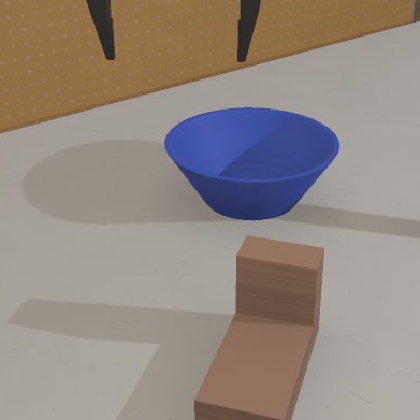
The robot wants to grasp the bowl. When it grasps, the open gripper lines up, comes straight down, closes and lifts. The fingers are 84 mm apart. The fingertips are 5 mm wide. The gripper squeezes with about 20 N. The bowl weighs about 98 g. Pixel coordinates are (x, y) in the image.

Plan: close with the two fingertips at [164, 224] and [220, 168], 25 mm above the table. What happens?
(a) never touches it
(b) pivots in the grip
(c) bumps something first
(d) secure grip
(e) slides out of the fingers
b
